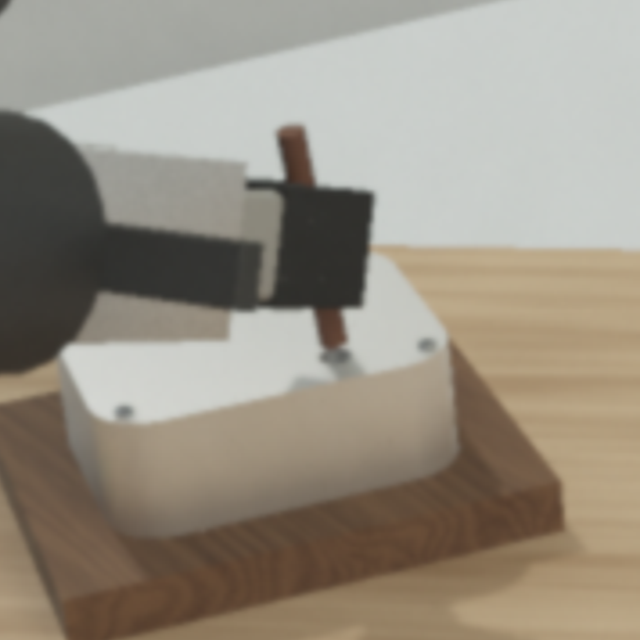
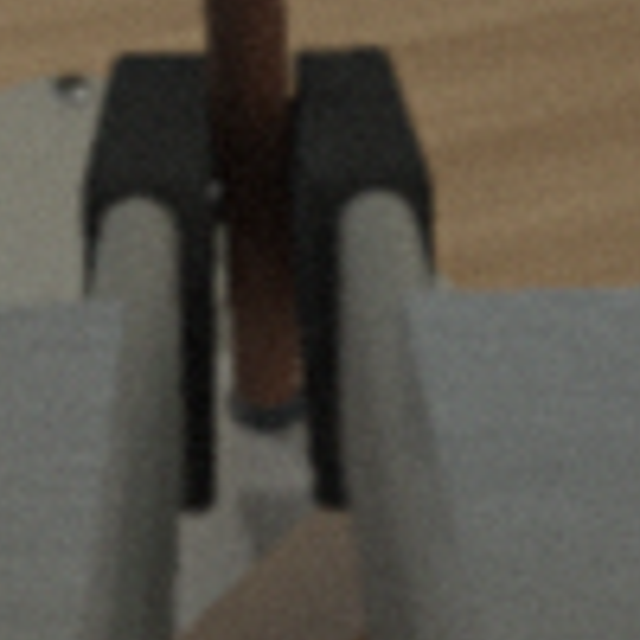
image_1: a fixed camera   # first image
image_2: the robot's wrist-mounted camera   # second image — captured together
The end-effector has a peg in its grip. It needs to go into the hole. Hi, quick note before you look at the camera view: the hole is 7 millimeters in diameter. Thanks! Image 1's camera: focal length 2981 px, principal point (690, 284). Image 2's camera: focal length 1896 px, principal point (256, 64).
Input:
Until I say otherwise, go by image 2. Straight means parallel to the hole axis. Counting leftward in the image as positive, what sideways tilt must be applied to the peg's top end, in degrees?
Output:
-2.6°

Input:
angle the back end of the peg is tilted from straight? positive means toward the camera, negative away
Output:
+4.4°

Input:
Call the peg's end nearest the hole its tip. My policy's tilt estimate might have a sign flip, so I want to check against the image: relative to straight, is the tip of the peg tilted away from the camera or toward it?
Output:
The tip is tilted away from the camera.
